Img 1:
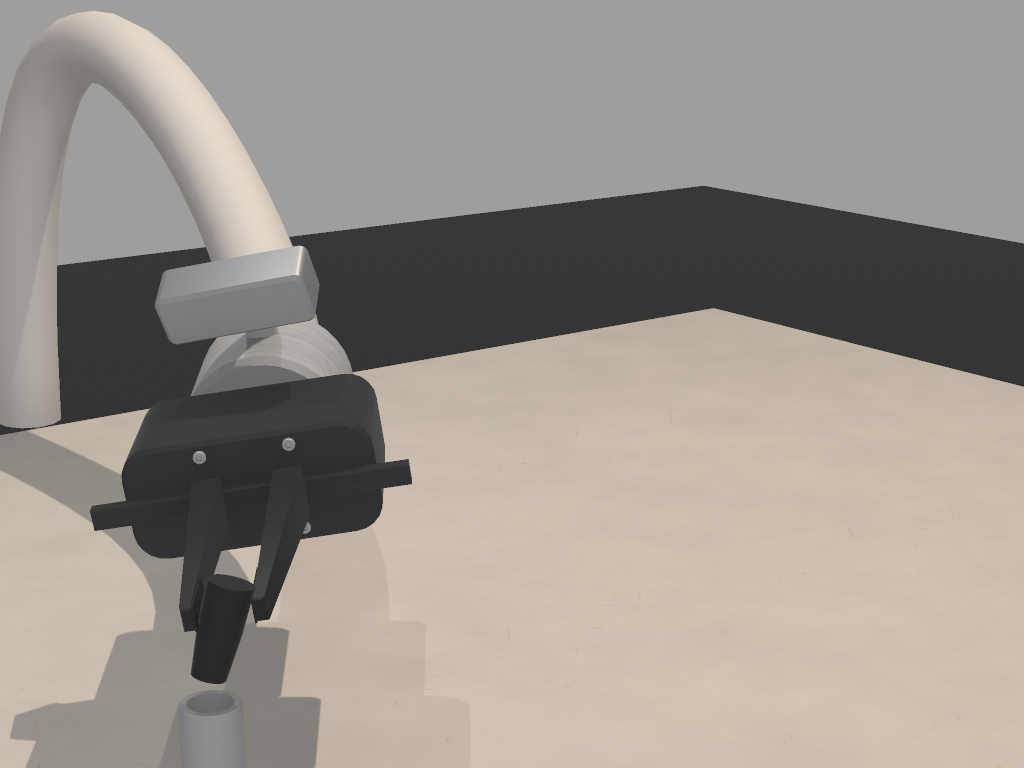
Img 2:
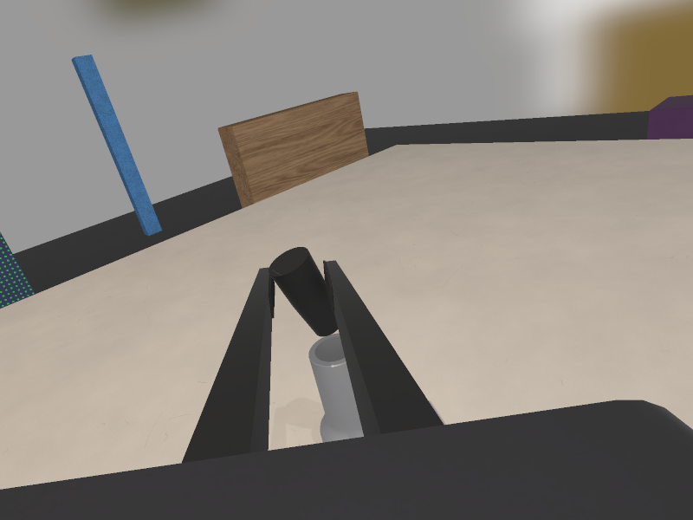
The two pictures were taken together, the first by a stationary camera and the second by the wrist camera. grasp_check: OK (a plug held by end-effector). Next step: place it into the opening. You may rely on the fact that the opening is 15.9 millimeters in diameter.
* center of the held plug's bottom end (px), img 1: [208, 676]
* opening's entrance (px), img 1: [210, 702]
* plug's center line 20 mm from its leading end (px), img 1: [222, 619]
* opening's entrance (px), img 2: [334, 348]
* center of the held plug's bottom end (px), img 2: [328, 324]
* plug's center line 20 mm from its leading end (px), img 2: [305, 287]
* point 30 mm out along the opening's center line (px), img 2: [317, 282]
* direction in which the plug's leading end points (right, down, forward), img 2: [0.42, 0.76, 0.49]
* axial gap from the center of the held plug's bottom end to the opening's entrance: 10.1 mm
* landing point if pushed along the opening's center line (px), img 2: [333, 345]
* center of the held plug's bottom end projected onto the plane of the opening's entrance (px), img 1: [209, 705]

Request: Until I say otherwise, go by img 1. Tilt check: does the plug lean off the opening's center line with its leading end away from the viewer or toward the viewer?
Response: toward

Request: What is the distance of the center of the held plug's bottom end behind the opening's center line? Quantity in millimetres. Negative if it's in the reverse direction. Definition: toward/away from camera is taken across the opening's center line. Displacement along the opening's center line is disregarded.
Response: -1.9

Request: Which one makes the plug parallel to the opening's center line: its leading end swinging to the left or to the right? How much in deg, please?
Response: right, 15 degrees

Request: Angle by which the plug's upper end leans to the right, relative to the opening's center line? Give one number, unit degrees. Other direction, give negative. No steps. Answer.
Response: 15
